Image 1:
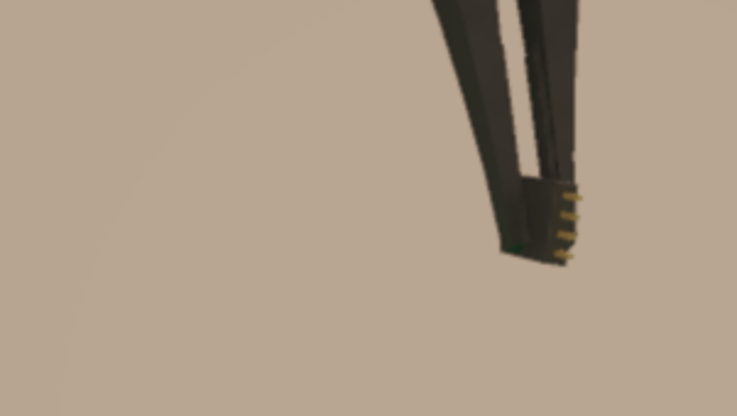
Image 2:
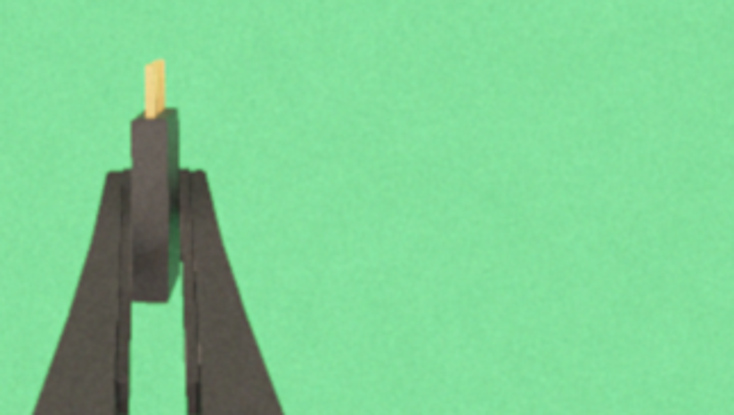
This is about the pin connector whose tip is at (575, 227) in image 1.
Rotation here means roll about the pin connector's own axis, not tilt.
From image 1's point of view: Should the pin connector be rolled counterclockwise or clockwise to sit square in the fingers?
counterclockwise
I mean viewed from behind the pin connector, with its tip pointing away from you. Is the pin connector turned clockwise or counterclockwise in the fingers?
counterclockwise
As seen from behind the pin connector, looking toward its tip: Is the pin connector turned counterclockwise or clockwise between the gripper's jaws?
counterclockwise
